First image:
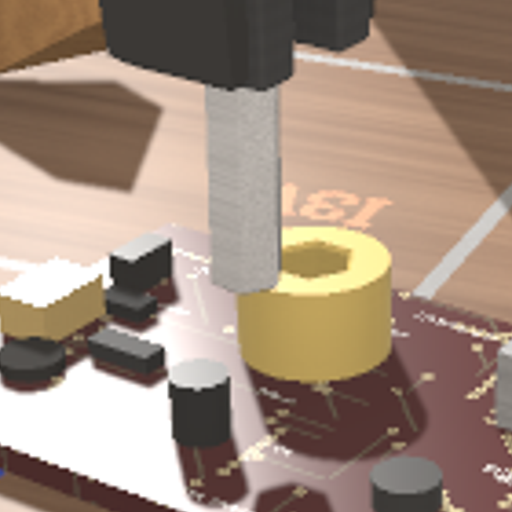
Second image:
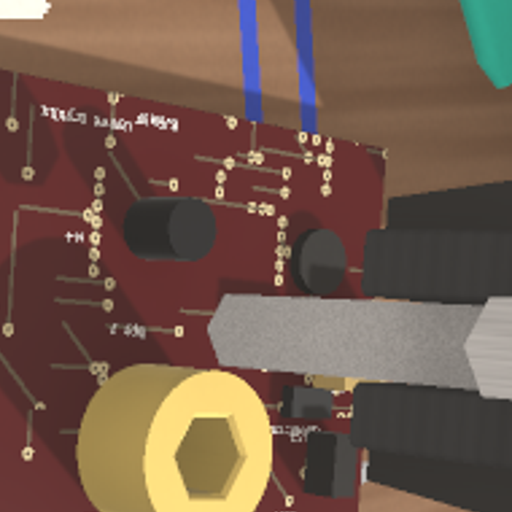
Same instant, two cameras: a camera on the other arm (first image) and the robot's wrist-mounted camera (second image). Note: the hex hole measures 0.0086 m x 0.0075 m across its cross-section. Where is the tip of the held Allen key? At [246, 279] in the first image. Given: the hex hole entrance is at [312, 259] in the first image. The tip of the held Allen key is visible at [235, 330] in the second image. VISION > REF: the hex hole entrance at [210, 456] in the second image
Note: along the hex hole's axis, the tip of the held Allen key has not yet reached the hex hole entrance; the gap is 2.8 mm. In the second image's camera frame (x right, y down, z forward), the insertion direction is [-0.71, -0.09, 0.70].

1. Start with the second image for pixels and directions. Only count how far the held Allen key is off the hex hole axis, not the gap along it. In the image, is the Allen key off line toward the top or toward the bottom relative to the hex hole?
Toward the top
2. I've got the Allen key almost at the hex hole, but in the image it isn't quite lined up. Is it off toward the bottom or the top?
top
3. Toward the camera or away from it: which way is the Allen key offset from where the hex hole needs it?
Toward
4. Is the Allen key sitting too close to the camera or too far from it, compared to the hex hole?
Too close
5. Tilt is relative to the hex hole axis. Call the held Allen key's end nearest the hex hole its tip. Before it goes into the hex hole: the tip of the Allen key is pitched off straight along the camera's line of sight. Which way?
Away from the lens
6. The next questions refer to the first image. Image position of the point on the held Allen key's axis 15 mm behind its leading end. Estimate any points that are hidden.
[243, 141]
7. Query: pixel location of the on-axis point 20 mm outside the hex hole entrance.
[307, 79]
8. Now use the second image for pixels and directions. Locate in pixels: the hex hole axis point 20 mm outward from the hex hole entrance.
[362, 480]
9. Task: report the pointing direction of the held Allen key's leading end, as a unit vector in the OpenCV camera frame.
[-0.68, -0.09, 0.73]
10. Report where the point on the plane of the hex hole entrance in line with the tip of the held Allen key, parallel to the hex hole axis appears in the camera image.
[215, 329]
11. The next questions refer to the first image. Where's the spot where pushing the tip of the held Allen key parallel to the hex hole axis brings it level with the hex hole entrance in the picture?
[248, 304]
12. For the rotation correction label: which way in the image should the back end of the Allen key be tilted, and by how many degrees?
Left, 2°
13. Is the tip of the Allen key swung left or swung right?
It's swung left.
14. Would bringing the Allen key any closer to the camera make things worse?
Yes
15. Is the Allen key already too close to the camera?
Yes
